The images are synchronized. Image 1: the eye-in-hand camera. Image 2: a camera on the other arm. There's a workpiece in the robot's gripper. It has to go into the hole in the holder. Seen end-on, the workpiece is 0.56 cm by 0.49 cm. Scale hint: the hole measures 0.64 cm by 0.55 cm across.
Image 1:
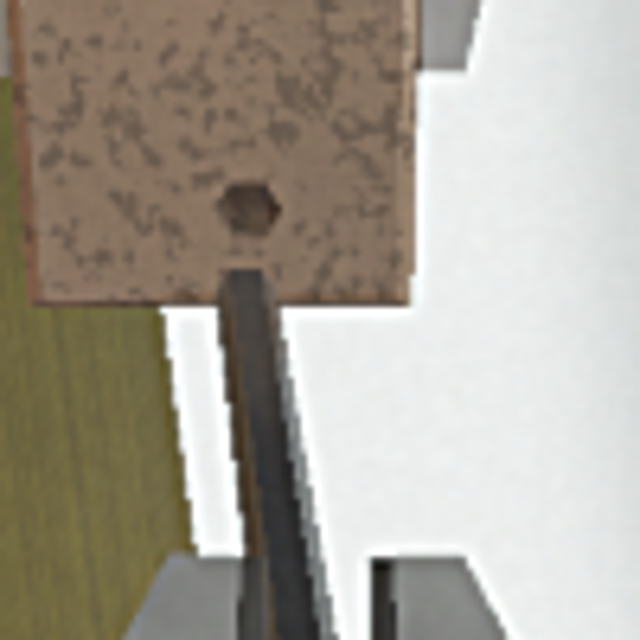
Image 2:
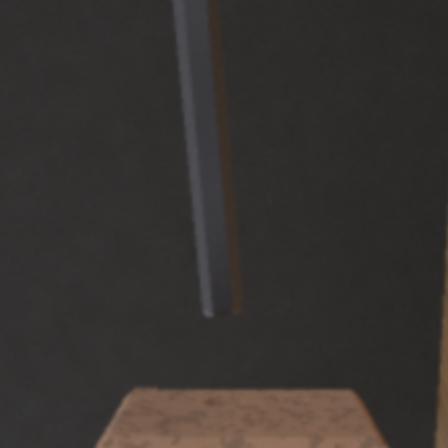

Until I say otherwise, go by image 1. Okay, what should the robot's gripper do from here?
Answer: Swing the workpiece's back end 5° left, pivoting on its tip. Move the workpiece 0.0025 m towards the camera. Then slide it straight in.
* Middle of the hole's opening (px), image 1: (247, 210)
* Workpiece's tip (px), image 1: (245, 292)
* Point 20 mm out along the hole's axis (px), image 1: (240, 305)
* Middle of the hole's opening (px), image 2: (223, 402)
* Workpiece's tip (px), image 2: (223, 313)
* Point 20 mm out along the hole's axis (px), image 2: (223, 255)
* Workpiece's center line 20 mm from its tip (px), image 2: (209, 158)
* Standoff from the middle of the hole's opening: 0.0121 m
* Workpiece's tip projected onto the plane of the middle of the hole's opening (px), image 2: (223, 398)
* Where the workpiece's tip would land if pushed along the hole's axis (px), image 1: (249, 235)
